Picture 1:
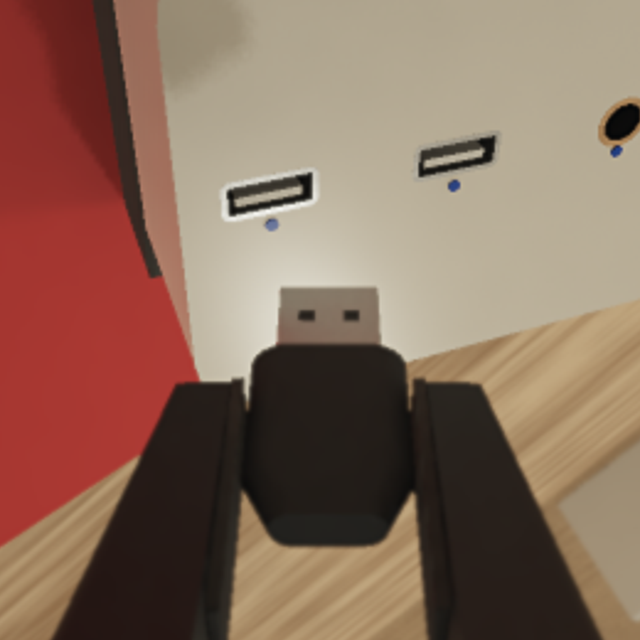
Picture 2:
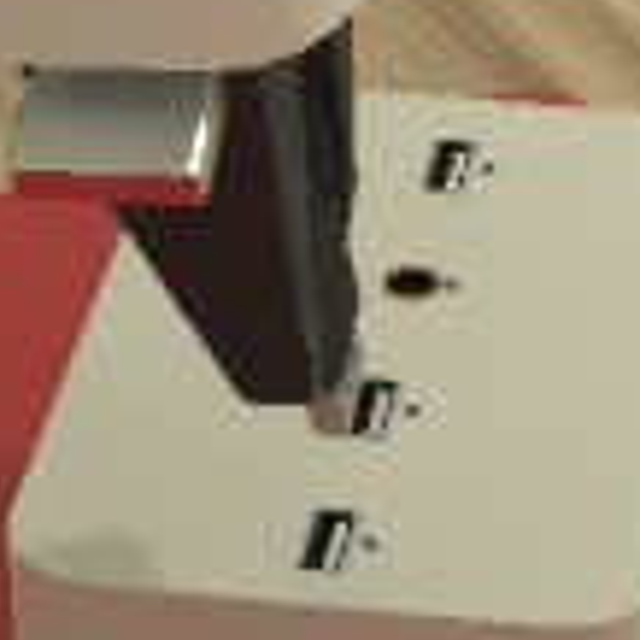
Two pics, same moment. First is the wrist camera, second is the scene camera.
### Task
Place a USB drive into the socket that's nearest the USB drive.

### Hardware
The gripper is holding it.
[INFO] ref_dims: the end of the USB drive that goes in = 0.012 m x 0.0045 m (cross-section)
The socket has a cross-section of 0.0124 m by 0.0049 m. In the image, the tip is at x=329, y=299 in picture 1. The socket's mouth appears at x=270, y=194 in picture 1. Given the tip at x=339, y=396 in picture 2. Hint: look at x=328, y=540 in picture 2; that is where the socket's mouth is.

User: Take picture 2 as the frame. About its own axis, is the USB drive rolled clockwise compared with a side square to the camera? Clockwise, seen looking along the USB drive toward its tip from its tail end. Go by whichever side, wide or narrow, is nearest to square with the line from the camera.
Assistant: Yes
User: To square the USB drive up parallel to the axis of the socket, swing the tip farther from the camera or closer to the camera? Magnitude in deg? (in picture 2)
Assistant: 19° closer
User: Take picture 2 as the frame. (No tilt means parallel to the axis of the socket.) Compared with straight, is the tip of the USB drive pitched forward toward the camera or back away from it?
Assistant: The tip is pitched back away from the camera.
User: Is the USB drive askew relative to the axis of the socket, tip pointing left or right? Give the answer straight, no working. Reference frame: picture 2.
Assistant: Right
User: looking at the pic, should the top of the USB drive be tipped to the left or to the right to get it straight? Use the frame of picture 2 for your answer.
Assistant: right
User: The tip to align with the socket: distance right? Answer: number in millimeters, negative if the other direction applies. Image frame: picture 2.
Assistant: -1.9
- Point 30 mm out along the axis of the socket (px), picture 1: x=349, y=341
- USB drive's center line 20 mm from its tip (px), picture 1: x=328, y=418
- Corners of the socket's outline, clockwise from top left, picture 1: x=226, y=188, x=312, y=171, x=312, y=199, x=228, y=217
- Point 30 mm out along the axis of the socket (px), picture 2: x=321, y=336
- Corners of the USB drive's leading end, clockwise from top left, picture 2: x=328, y=354, x=365, y=356, x=349, y=438, x=312, y=436
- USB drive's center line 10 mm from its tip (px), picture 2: x=325, y=347
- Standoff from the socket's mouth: 20.9 mm
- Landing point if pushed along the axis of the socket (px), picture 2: x=343, y=537
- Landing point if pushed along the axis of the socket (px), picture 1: x=276, y=203
